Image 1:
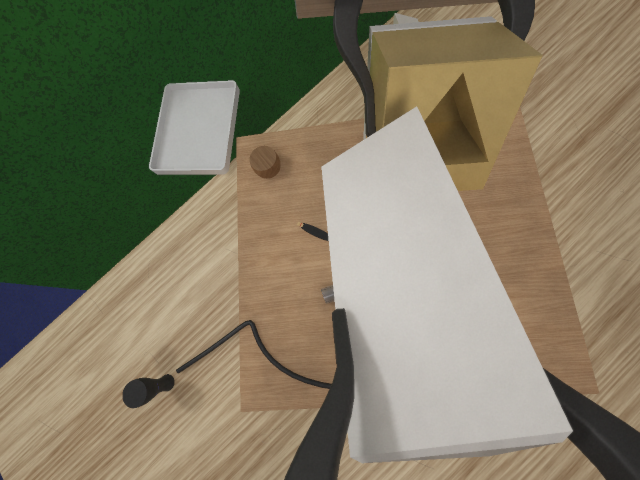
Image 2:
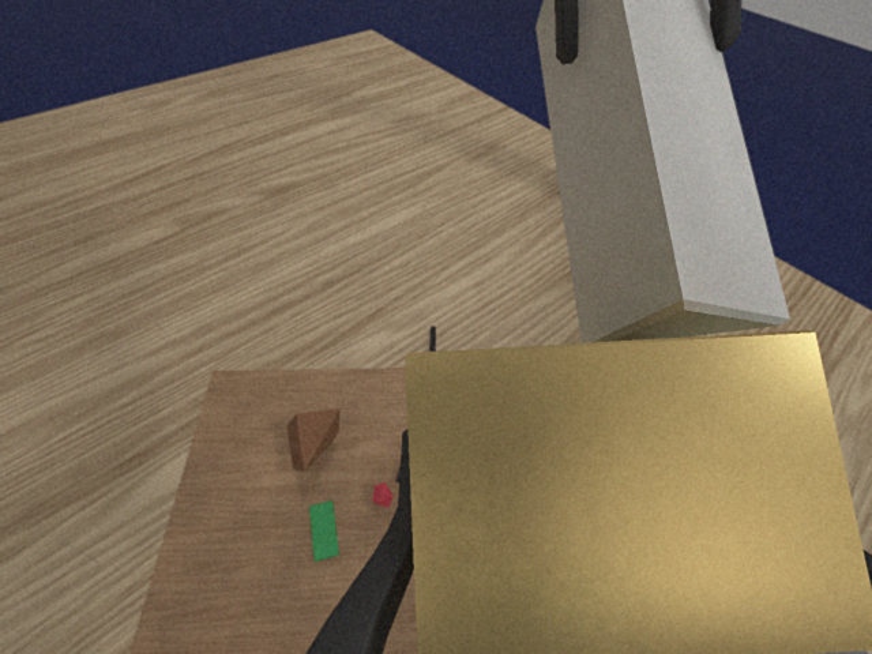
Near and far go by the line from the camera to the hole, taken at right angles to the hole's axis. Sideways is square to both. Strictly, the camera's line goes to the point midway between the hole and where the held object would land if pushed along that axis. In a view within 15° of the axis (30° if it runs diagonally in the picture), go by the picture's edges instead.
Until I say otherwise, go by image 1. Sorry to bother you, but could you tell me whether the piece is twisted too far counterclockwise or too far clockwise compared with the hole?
Clockwise
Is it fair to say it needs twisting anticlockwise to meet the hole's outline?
Yes
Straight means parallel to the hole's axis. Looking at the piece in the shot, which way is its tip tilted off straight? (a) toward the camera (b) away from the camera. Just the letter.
a
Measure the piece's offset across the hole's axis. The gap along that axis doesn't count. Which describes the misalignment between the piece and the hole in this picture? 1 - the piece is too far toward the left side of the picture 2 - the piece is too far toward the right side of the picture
1
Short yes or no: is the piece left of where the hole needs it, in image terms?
Yes
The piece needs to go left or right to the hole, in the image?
Right
